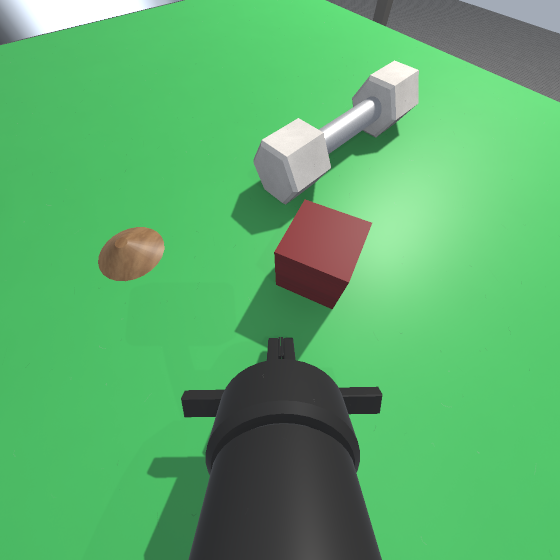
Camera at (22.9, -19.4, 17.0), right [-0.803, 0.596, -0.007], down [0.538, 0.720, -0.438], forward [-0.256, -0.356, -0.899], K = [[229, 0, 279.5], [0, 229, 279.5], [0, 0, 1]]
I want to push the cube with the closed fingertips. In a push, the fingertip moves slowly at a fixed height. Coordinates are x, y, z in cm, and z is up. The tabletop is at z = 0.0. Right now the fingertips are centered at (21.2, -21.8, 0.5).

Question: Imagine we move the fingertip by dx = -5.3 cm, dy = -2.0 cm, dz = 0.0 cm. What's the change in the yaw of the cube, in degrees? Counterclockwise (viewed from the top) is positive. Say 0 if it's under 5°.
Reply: 22

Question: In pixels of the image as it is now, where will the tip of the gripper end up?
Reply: (319, 283)

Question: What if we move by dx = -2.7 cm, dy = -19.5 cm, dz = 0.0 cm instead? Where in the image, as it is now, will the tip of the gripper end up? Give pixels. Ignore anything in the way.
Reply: (189, 174)

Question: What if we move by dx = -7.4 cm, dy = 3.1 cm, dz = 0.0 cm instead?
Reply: (386, 318)

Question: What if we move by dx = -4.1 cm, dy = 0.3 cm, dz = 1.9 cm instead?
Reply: (332, 305)

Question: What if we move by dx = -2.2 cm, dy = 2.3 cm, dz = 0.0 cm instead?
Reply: (325, 352)
